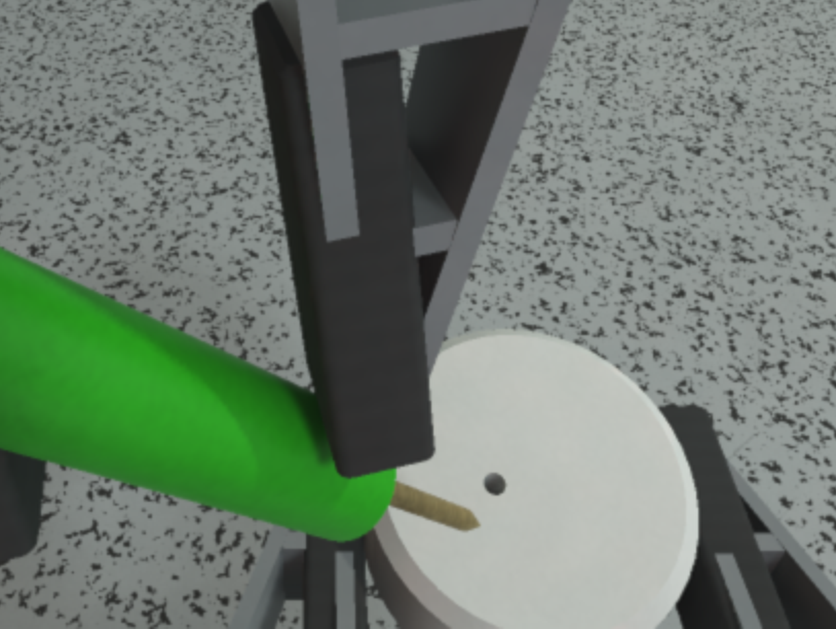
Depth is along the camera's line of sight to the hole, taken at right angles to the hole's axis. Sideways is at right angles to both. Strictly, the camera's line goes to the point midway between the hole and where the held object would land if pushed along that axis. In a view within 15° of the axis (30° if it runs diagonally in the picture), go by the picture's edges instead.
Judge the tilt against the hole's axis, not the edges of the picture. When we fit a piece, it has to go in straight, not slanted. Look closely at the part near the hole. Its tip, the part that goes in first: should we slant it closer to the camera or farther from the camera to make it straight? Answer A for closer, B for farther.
A
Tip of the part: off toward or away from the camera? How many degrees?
Away, 24°
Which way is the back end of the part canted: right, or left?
It's canted left.
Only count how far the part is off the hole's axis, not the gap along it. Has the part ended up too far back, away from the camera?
No
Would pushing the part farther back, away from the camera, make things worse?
No
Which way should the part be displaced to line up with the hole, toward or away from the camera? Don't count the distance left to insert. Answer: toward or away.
away
